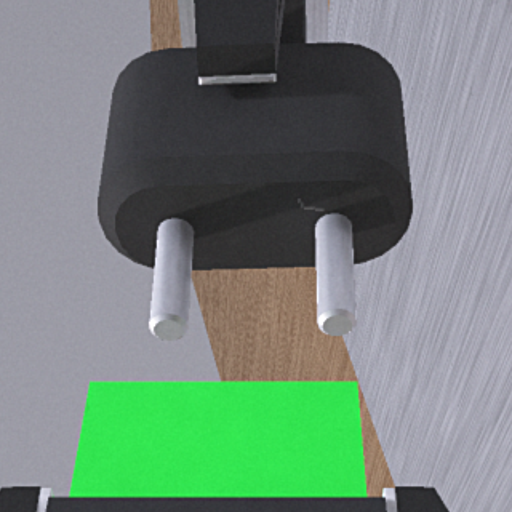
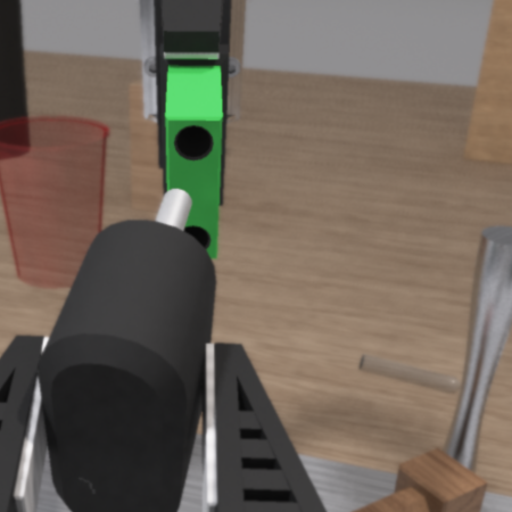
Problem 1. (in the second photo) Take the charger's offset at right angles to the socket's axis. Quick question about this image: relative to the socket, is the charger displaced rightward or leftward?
It's displaced leftward.

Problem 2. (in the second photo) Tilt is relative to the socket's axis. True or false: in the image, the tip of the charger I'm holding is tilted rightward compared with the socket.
True

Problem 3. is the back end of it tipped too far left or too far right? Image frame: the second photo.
left

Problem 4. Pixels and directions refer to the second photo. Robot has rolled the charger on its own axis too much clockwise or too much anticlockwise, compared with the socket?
clockwise

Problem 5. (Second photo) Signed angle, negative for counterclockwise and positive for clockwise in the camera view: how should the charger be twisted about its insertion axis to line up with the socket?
-2°

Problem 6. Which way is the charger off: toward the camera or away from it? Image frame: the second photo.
Away from the camera, 2.9 mm.

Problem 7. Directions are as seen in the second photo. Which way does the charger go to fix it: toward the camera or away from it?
Toward the camera, 2.9 mm.
